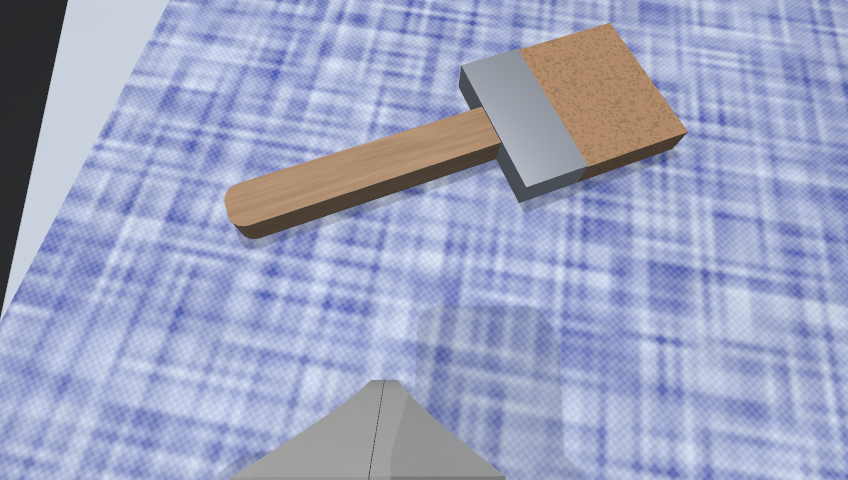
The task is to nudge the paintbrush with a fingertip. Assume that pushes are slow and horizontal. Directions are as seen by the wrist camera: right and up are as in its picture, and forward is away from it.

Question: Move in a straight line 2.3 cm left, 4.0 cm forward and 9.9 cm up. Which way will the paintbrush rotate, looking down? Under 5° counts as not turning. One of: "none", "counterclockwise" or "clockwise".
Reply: clockwise
